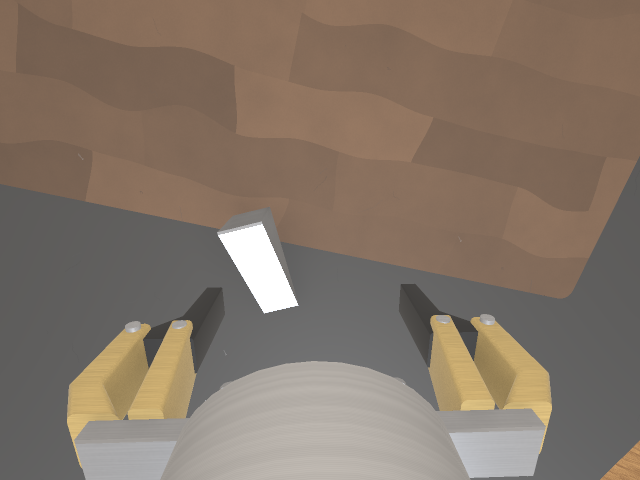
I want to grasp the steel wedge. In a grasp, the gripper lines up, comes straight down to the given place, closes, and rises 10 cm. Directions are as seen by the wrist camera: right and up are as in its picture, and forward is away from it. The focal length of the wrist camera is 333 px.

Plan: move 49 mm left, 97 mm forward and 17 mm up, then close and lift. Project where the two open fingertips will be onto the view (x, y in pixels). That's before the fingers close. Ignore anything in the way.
(195, 253) and (301, 251)

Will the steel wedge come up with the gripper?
Yes

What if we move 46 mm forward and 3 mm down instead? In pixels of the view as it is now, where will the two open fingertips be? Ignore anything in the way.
(247, 291) and (380, 288)

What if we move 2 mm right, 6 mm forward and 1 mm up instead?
(231, 295) and (400, 292)
